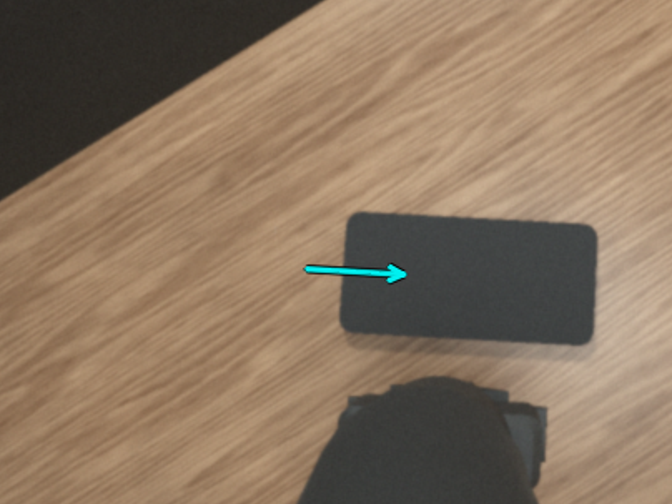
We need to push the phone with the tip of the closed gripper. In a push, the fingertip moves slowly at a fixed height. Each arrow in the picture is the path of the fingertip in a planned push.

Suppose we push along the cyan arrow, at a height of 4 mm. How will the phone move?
It slides along with almost no turn.
